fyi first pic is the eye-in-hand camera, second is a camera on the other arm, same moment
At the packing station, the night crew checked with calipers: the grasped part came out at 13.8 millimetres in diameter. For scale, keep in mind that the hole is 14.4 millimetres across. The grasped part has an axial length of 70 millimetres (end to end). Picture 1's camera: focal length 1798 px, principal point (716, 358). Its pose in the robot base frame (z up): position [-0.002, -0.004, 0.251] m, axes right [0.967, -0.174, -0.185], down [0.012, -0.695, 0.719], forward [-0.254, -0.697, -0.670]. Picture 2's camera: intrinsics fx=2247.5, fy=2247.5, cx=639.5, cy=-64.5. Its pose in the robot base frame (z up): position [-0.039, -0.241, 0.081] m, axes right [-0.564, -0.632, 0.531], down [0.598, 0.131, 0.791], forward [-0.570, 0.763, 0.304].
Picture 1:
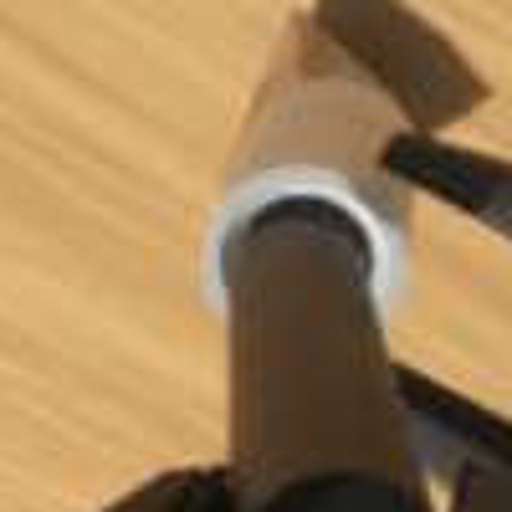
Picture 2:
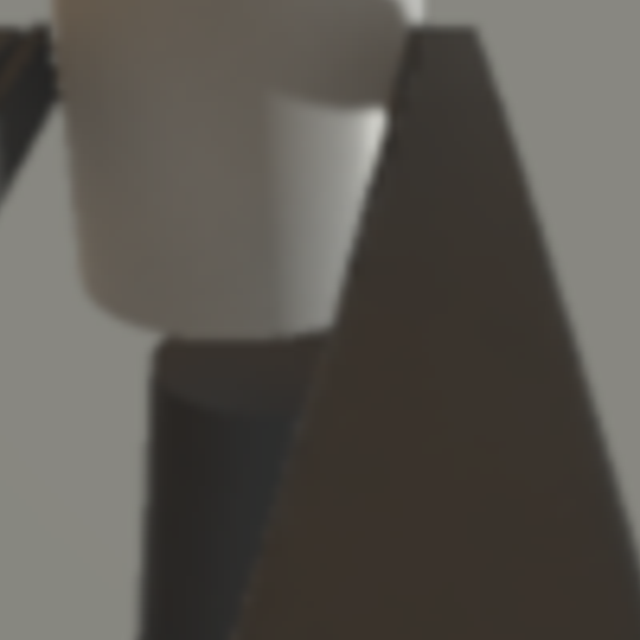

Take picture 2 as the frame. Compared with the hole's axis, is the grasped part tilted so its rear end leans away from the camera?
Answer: No
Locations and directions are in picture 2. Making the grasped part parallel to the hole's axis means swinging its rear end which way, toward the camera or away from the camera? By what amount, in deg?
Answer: Away, 4 degrees
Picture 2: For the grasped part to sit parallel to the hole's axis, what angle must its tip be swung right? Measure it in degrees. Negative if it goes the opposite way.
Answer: -7
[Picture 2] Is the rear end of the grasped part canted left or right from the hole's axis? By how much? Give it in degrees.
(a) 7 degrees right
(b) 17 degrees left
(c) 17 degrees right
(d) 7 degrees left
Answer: d
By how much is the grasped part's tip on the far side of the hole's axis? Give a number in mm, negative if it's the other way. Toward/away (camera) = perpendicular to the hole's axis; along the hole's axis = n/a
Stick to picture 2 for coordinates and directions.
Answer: 0.0
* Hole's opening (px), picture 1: (304, 263)
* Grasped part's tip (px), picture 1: (298, 286)
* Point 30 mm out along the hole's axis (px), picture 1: (275, 364)
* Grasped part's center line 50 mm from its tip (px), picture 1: (324, 461)
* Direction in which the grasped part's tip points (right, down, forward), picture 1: [-0.25, -0.30, 0.92]
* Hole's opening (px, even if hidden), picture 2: (256, 250)
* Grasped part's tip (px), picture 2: (263, 362)
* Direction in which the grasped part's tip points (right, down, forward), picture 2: [0.10, -0.96, -0.26]
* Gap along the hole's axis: 7.7 mm
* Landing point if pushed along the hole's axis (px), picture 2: (256, 250)
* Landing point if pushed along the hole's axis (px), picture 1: (304, 263)
